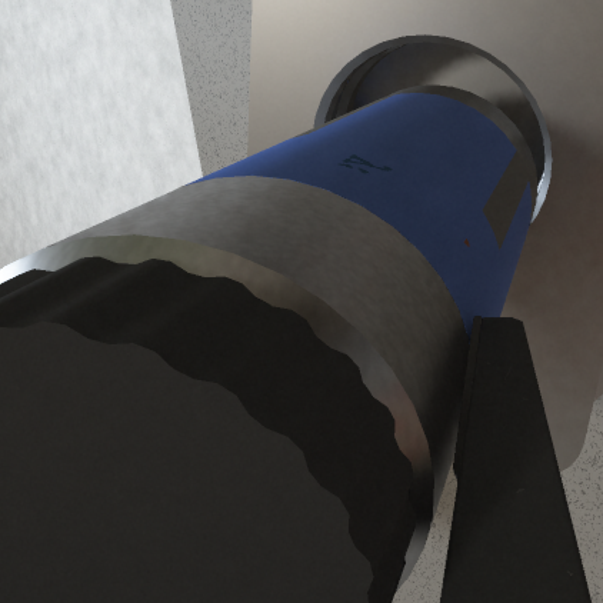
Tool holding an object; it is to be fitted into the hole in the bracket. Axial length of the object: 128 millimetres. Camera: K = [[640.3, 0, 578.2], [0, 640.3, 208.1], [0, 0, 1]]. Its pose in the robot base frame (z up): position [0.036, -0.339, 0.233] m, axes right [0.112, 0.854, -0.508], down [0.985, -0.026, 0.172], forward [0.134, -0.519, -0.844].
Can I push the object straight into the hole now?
Not yet. Tilt the object's back end 2° right, pivoting on its leading end. Shift the object 6 mm up in the image. Then slide it straight in.
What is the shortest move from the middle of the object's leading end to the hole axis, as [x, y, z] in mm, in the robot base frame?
[-6.3, -1.1, 1.9]
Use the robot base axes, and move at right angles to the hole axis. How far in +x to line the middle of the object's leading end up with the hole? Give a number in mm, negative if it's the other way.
-6
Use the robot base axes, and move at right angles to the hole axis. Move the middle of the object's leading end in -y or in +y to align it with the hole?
-y
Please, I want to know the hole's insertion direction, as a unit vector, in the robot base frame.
[-0.18, -0.49, -0.86]
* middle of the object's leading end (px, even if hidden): (441, 181)
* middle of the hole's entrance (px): (432, 158)
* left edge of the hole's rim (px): (320, 158)
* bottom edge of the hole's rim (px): (439, 262)
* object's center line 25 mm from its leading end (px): (416, 210)
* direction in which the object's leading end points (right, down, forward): [0.04, -0.31, 0.95]
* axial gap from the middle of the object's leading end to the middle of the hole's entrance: 2 mm
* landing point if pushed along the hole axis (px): (443, 179)
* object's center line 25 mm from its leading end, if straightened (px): (420, 210)
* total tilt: 2°
